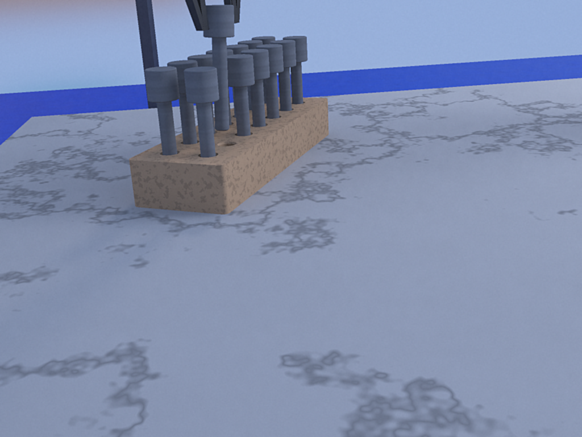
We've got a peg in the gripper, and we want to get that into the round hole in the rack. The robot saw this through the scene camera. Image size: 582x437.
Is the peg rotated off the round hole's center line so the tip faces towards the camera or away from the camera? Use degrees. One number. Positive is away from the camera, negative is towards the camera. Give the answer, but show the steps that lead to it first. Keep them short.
If it were straight, the peg would be seen about 77° from end-on
It's seen about 80° from end-on
Its top leans 80 - 77 = 3° away from the camera, so its tip points towards the camera
=> -3
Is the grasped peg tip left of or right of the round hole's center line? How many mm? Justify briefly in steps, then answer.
Tip at [222, 130], round hole at [227, 143]
Gap along the axis ≈ 9.6 mm
Pushed straight in, it lands at [223, 144]
Its miss has a component of 3.6 px left
Scale that way ≈ 1.58 px/mm
Offset = 3.6 / 1.58 = 2.3 mm
=> Left, 2.3 mm
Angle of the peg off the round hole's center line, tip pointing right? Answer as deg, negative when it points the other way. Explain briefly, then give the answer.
Tip at [222, 130]
50 mm back along its center line: [219, 48]
If it were straight, that would be at [215, 49]
The difference has a component of 4.1 px right
At about 1.66 px/mm, that's 4.1 / 1.66 = 2.5 mm
Its top leans asin(2.5 / 50) = 3° that way, so its tip points left
=> -3
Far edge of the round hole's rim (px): [226, 142]
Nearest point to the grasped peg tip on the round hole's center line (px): [225, 129]
